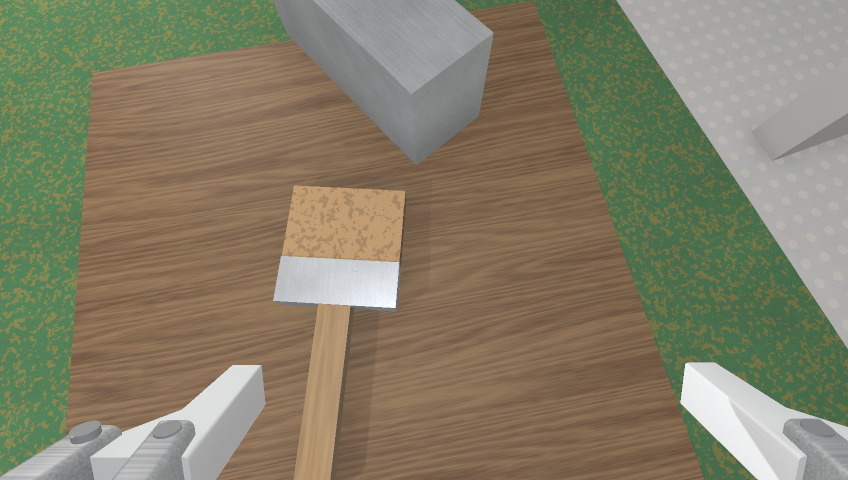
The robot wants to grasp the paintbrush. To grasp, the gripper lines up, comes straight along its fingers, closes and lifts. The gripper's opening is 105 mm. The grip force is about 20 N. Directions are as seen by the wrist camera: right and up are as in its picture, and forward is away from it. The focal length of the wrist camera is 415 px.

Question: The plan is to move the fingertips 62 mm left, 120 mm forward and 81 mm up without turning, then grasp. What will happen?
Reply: The fingers miss it, and close on air.

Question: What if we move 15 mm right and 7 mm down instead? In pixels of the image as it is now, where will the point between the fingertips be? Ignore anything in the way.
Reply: (529, 414)

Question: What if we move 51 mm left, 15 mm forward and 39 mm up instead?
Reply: (289, 230)

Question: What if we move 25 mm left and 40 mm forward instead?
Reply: (385, 344)

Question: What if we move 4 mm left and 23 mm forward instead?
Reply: (449, 358)

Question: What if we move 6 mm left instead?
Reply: (449, 384)

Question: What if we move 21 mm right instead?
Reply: (556, 384)

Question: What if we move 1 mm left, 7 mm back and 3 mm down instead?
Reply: (471, 409)

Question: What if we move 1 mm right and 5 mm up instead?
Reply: (475, 363)
